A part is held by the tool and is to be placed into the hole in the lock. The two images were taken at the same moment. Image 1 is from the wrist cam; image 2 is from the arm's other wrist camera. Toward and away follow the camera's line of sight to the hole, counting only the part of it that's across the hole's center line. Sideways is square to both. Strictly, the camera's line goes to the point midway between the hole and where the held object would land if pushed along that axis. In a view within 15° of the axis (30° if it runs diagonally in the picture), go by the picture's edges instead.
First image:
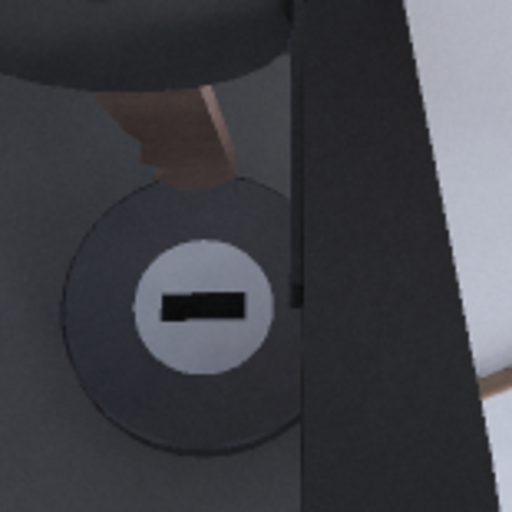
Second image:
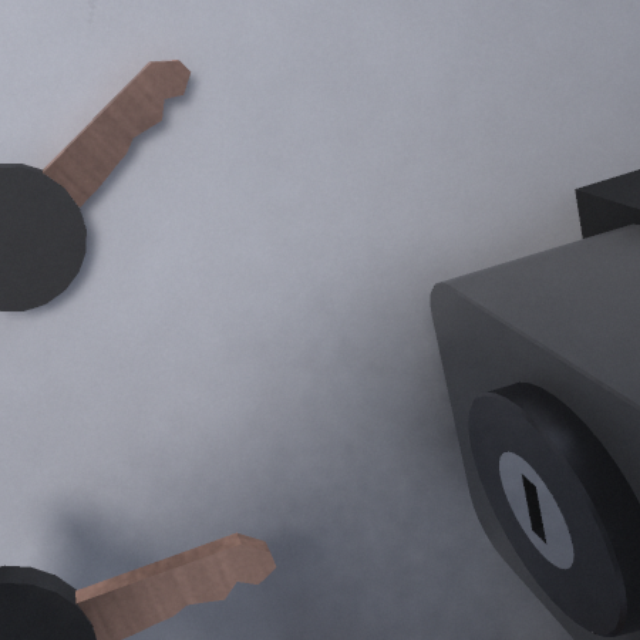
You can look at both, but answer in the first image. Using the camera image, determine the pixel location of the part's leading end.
(193,177)
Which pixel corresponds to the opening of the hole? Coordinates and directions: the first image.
(203,306)
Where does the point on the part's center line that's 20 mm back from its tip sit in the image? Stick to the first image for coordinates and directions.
(155,95)
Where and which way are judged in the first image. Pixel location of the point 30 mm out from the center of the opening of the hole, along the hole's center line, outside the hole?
(186,222)
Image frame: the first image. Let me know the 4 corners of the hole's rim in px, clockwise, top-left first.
(161,293), (246,292), (246,320), (160,321)
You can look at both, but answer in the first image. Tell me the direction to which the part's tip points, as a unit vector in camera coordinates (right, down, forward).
[0.11, 0.33, 0.94]
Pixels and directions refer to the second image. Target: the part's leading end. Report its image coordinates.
(270,554)
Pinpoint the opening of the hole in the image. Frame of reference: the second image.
(534,508)
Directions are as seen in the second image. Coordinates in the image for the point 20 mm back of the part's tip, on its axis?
(126,605)
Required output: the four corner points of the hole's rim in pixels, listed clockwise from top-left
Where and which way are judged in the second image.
(521,472), (536,486), (547,545), (532,529)
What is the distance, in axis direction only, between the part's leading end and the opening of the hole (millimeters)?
31.4
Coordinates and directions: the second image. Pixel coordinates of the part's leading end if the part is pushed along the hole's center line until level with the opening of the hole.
(515,487)
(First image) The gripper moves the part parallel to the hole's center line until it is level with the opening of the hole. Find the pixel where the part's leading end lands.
(210,272)
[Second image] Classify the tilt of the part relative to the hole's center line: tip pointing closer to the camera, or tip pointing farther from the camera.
closer
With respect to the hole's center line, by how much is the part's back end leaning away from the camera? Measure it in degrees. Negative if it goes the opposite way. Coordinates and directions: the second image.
3
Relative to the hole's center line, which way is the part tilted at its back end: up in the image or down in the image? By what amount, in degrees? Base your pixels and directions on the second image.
4° down
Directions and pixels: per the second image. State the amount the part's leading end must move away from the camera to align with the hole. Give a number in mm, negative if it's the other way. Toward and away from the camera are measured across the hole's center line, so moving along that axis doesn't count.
-2.3
